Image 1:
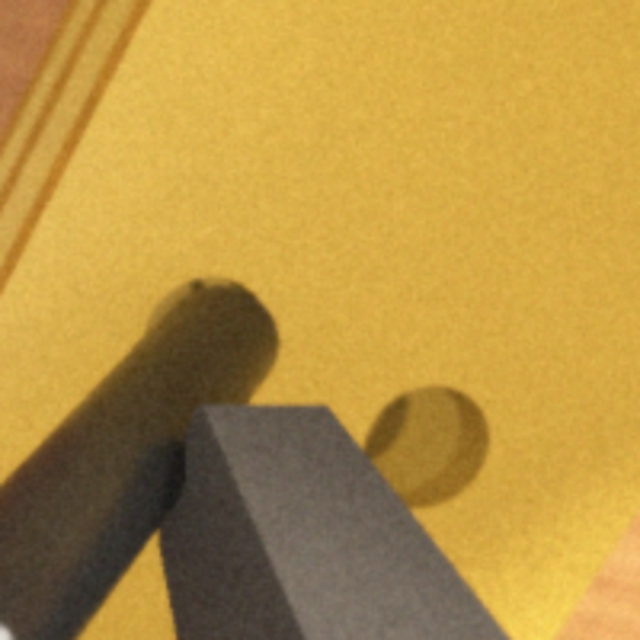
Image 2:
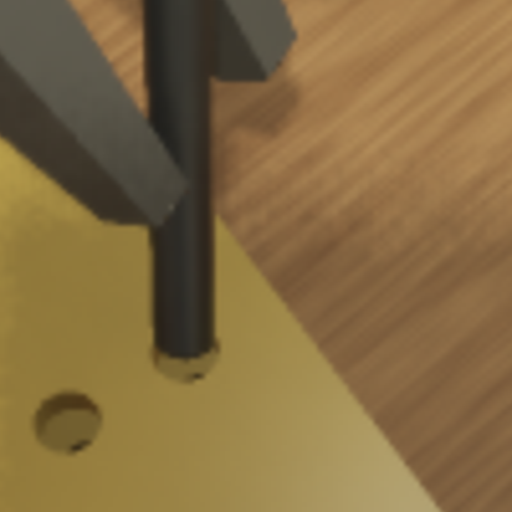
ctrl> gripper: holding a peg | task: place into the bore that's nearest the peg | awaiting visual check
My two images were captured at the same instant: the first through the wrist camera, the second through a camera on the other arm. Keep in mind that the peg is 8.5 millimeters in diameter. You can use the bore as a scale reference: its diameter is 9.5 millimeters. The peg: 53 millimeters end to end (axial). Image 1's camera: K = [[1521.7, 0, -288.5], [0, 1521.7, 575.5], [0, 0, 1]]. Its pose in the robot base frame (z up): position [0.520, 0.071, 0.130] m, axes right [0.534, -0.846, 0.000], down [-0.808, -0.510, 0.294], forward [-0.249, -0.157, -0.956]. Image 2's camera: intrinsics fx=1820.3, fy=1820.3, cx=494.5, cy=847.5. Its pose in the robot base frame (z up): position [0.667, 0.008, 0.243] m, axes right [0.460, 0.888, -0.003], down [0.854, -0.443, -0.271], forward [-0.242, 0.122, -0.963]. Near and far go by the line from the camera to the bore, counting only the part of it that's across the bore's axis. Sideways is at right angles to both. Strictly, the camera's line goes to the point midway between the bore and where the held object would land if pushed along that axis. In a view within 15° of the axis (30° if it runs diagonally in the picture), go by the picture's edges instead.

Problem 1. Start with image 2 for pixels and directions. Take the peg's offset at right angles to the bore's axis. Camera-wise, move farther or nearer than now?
Farther
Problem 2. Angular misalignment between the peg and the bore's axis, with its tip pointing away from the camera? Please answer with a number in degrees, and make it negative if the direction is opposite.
-30
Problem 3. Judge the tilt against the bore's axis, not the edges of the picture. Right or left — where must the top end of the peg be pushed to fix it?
It must be pushed to the left.
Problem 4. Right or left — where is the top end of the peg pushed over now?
It is pushed over to the right.
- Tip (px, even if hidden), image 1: (221,338)
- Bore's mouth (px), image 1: (206,341)
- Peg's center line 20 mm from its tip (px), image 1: (140,435)
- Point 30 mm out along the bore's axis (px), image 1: (373,420)
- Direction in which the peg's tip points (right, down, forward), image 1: [0.51, -0.42, 0.75]
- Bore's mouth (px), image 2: (185,351)
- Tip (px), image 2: (184,348)
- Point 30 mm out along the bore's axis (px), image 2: (145,222)
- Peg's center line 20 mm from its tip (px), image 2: (181,208)
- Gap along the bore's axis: 0.2 cm
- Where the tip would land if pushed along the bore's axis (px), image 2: (186,355)
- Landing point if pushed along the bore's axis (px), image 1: (213,334)
